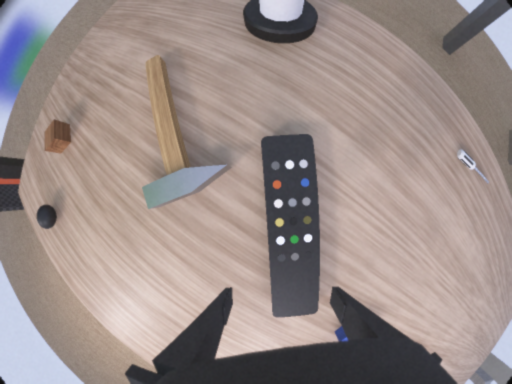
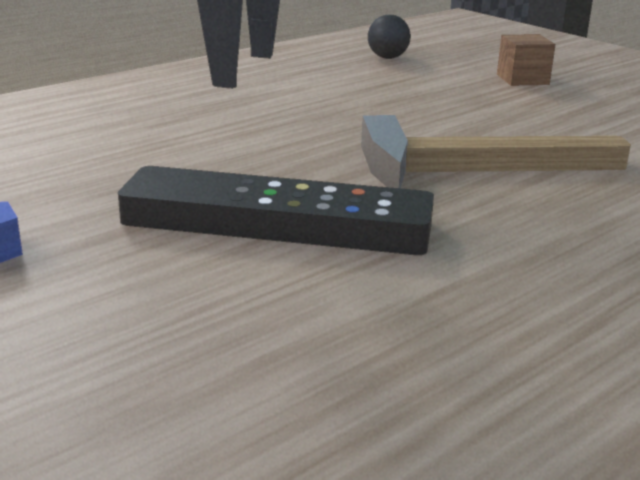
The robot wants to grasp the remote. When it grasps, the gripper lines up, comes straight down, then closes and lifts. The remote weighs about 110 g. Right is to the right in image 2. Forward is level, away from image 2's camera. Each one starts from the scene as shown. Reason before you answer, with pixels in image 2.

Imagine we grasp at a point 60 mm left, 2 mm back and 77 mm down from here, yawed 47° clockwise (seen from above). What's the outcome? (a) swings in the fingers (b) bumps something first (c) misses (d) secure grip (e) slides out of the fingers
Open fingertips: [92, 209] and [189, 191]
Their height above the table: 4 mm
Way in: a finger hits the remote at [189, 169].
Answer: b

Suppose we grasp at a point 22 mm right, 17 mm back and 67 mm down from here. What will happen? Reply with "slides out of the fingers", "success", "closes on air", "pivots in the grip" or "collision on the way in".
Open fingertips: [266, 218] and [296, 178]
Their height above the table: 15 mm
Way in: clear.
The fingers overlap it by 4 mm from their tips.
Width at the pads: 46 mm
Once gripped, the pads press on it about 5° from head-on.
Weight: about 110 g
Center of mass: [277, 208], 1 mm horizontally from the middle of where it's gripped
The pads can hold that.
Answer: success
